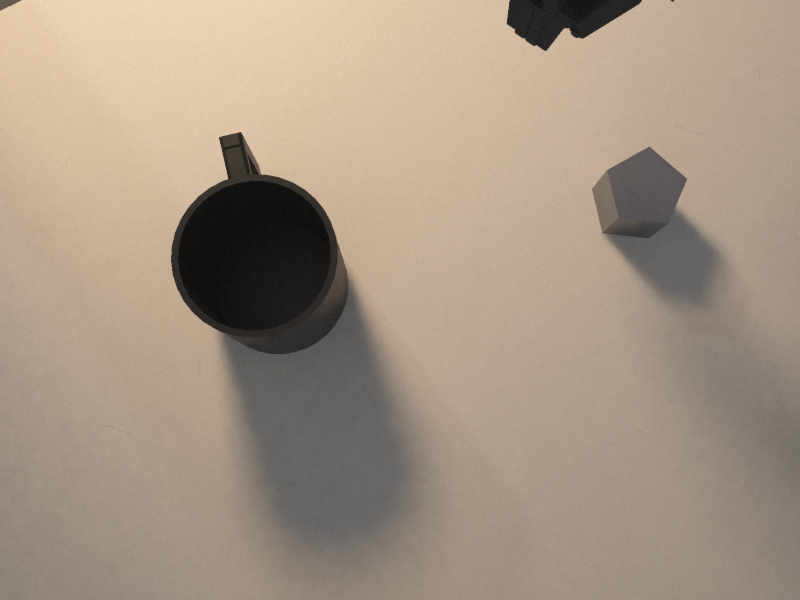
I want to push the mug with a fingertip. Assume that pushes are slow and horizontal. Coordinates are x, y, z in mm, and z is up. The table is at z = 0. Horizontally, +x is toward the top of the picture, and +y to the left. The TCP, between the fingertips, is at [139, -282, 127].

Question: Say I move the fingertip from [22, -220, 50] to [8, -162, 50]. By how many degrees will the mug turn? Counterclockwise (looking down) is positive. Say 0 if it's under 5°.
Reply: -36
